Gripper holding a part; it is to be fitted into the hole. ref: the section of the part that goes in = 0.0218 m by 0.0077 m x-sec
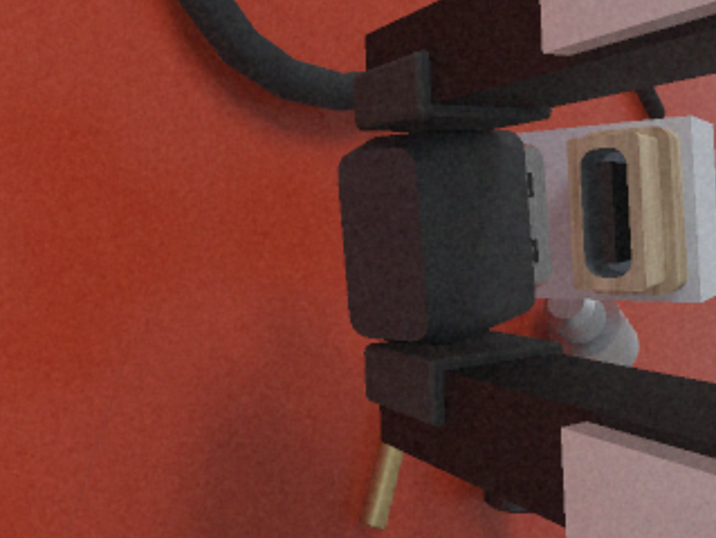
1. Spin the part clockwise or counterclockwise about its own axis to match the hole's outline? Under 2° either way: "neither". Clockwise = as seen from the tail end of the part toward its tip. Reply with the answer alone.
neither
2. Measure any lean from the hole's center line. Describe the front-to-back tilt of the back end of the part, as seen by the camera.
Leaning away from the camera
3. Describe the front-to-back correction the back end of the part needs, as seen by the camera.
Leaning toward the camera
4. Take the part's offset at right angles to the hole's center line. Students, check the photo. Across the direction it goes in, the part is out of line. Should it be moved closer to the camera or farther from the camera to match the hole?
Closer
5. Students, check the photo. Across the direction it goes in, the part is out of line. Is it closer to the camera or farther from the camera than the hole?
Farther
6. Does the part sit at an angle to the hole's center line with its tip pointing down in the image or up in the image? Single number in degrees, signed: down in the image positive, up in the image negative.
-4
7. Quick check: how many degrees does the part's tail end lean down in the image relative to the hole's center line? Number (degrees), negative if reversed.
4
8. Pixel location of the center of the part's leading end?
(524, 215)
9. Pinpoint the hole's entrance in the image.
(605, 212)
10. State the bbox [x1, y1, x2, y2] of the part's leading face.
[496, 142, 554, 287]
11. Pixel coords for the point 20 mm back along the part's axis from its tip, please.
(457, 229)
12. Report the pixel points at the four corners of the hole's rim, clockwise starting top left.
(579, 150), (625, 146), (632, 278), (585, 277)
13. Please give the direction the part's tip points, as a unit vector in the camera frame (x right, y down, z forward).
[0.61, -0.07, 0.79]
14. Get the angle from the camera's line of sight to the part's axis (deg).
27
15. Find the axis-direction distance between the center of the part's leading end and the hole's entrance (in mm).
20
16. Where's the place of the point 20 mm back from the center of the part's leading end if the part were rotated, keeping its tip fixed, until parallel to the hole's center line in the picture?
(463, 218)
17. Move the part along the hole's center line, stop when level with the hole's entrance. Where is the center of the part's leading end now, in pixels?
(571, 213)
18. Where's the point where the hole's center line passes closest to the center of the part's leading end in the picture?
(561, 215)
